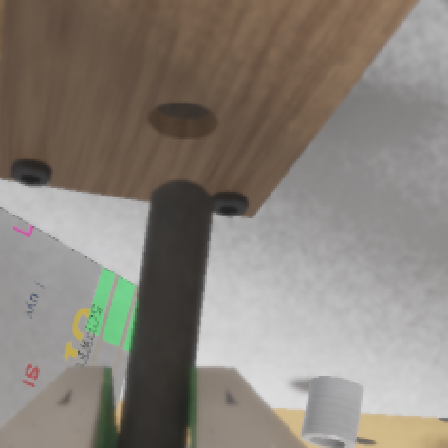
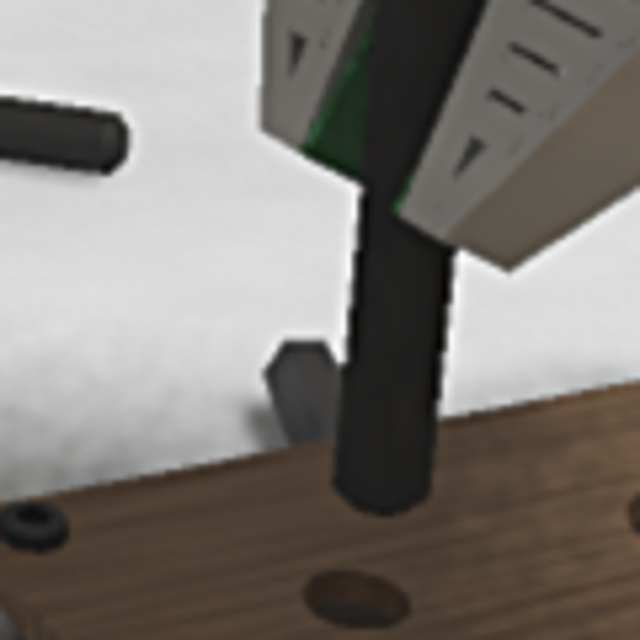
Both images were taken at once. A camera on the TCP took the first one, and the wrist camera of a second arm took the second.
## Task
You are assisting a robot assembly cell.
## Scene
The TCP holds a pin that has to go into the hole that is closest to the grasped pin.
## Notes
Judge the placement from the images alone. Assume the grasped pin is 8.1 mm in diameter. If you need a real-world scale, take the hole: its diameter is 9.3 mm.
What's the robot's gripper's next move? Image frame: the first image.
Tilt the pin's tail end 3 deg to the right, pivoting on its tip. Move the pin 0.7 mm to the left. Then slide it straight in.
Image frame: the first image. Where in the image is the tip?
(183, 189)
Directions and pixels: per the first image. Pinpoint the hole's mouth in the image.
(183, 121)
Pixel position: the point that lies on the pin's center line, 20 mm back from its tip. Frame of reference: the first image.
(164, 340)
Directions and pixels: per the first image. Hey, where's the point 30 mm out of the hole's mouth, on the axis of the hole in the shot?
(168, 340)
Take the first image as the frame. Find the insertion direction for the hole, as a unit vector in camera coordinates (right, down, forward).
[0.05, -0.94, 0.34]
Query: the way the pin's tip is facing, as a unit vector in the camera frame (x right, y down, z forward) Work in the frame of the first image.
[0.10, -0.94, 0.32]
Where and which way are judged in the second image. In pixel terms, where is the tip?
(379, 500)
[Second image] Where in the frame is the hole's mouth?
(356, 600)
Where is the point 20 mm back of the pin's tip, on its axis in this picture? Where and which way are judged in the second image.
(402, 277)
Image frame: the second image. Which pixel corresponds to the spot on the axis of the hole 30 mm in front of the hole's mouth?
(409, 278)
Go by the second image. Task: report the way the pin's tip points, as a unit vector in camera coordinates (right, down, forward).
[-0.10, 0.85, 0.52]
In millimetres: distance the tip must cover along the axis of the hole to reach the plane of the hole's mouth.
10.0 mm
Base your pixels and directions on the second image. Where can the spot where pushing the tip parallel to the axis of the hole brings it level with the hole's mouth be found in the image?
(362, 603)
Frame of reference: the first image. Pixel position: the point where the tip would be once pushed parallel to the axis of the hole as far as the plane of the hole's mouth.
(188, 121)
